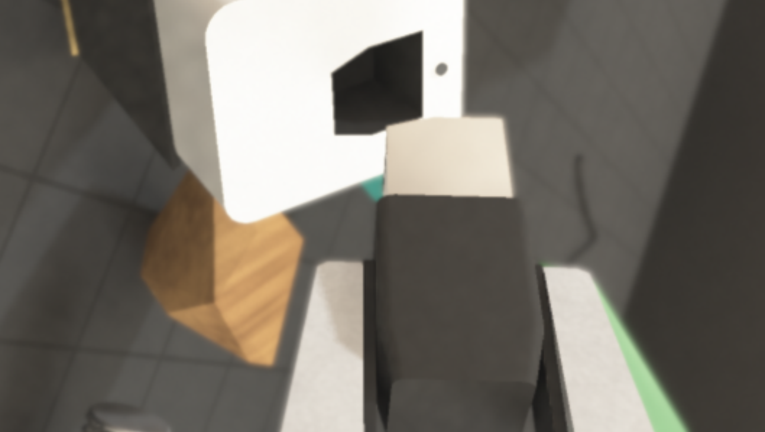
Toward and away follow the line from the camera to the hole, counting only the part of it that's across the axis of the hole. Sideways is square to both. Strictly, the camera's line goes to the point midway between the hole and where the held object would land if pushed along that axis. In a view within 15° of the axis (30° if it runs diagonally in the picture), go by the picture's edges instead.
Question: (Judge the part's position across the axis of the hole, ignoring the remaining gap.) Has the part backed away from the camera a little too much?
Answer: Yes
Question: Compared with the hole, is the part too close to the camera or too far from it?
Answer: Too far
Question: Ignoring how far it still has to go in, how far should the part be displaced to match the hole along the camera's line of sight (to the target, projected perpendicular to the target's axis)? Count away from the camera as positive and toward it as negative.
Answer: -3.0 mm
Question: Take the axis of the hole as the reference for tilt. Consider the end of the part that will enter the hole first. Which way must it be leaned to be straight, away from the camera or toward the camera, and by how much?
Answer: Toward the camera, 11°
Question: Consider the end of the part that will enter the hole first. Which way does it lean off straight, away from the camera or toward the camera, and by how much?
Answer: Away from the camera, 11°
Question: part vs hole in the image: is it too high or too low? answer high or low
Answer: low
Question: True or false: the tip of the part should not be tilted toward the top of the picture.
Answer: True
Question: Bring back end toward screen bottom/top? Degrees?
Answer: Toward screen top, 33°
